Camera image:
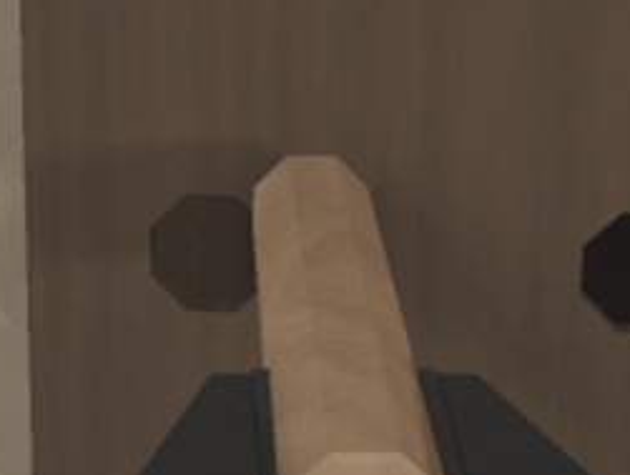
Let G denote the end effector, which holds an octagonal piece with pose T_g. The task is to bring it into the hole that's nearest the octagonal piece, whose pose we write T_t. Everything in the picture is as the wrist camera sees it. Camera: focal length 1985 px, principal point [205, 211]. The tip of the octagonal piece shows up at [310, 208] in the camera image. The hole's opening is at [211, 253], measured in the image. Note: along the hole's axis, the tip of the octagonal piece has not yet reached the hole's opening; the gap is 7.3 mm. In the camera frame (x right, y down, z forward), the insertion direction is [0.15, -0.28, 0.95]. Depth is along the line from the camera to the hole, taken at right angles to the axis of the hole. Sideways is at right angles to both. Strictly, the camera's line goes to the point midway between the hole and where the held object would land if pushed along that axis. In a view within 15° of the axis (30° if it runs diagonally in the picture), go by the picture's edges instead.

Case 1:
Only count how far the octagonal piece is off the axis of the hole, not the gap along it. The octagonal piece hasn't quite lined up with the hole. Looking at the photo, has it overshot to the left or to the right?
It has overshot to the right.

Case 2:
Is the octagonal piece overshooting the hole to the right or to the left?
right

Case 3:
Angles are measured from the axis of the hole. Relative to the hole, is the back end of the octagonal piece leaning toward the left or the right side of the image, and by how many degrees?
Toward the right side, 8 degrees

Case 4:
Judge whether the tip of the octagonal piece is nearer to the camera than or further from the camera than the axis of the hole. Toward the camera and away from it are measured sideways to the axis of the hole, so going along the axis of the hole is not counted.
nearer
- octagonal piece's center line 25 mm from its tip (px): [324, 293]
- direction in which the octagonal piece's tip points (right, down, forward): [0.00, -0.30, 0.95]
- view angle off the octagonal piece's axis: 18 degrees
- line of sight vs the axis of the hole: 19 degrees
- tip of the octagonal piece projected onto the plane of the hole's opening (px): [316, 188]
